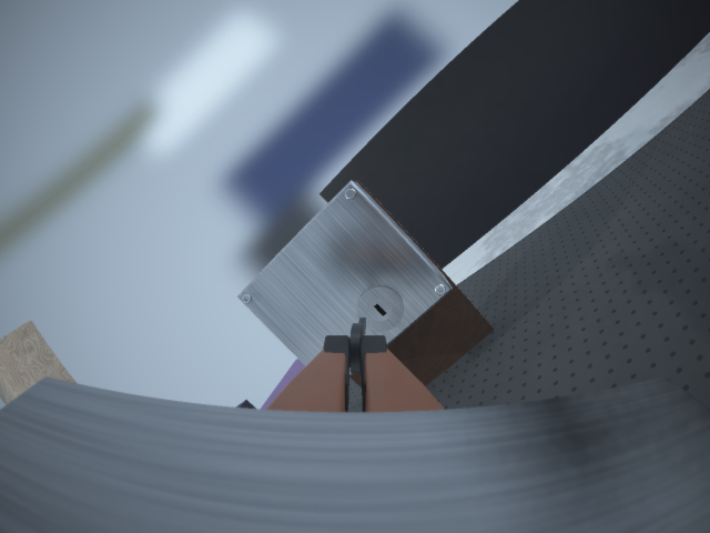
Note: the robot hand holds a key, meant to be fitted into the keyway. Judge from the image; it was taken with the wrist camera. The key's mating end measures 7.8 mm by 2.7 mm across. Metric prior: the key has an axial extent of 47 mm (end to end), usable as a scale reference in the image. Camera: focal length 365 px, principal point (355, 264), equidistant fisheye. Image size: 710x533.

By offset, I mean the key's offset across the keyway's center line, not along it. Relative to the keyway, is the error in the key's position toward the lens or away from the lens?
Toward the lens

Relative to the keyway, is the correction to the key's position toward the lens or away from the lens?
Away from the lens

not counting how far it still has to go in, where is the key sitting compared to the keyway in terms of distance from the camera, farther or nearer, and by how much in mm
nearer, 1.1 mm

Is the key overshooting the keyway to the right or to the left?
left

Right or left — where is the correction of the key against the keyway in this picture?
Right

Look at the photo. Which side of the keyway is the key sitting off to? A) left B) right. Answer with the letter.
A

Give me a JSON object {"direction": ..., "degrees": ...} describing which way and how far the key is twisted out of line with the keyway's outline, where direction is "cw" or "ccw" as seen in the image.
{"direction": "cw", "degrees": 44}

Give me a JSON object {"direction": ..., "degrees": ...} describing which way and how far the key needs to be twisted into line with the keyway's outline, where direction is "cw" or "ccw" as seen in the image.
{"direction": "ccw", "degrees": 44}

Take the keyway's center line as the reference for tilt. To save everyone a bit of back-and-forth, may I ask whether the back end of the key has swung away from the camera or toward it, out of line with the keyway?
Toward
